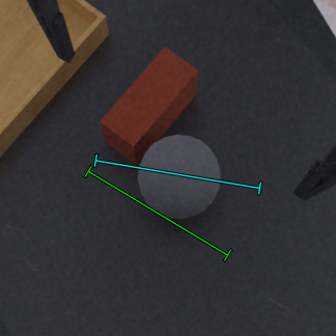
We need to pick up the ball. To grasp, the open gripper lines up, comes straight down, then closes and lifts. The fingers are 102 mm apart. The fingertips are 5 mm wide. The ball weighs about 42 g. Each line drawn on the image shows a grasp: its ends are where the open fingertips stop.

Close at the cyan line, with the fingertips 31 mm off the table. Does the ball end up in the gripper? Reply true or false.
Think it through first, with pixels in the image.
Open fingertips: [95, 160] and [259, 188]
Way in: clear.
The fingers overlap it by 20 mm from their tips.
Width at the pads: 48 mm
Once gripped, the pads press on it about 10° from head-on.
Weight: about 42 g
Center of mass: [179, 177], 1 mm horizontally from the middle of where it's gripped
The pads can hold that.
Answer: true
